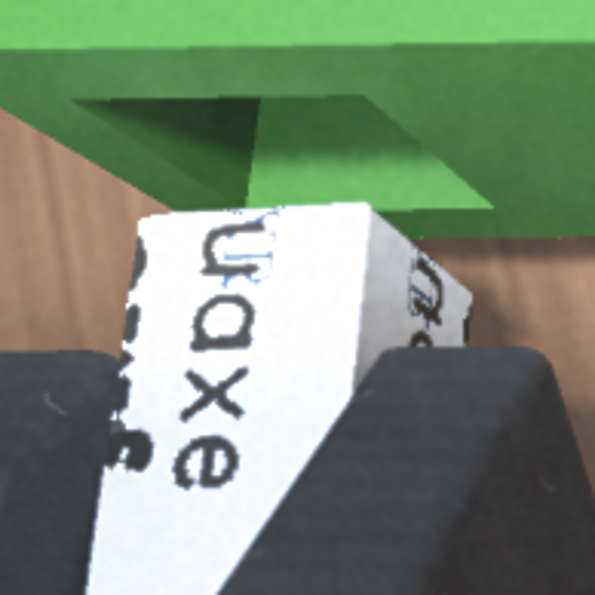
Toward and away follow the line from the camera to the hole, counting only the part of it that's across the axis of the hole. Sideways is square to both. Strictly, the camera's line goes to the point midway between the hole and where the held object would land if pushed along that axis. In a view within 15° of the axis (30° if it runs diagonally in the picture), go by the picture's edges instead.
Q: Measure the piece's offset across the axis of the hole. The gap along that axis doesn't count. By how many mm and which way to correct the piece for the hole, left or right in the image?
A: 1.7 mm left
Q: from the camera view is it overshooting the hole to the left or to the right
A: to the right
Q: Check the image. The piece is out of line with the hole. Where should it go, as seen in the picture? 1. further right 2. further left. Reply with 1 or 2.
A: 2
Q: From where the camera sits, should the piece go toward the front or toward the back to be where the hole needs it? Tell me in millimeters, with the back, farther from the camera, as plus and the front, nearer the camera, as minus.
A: -2.8 mm
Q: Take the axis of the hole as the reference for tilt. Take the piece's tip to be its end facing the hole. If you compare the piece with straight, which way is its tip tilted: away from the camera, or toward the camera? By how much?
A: Away from the camera, 4 degrees
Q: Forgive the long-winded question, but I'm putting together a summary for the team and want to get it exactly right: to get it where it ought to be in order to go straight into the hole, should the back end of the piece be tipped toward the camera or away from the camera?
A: Away
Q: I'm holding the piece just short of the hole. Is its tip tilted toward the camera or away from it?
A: Away from the camera.
